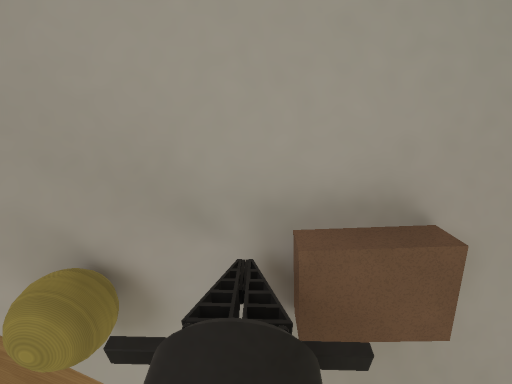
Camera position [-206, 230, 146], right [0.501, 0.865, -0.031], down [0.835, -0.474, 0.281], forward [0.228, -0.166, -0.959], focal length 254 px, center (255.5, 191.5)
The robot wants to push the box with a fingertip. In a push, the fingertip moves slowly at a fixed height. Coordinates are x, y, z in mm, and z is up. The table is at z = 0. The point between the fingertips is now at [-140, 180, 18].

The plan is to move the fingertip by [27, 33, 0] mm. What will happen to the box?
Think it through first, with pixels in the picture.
The push goes from [245, 265] to [317, 277].
In the picture, it goes mostly right.
The center of mass is at [368, 283]. Projected to the push's height, it's at [371, 288].
The push's line passes through the center of mass.
Pushing right, through the center of mass, slides it with almost no turn.
Answer: It slides along with almost no turn.

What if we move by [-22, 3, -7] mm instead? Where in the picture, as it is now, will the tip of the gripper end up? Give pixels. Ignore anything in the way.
[231, 227]

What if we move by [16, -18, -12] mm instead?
[235, 285]
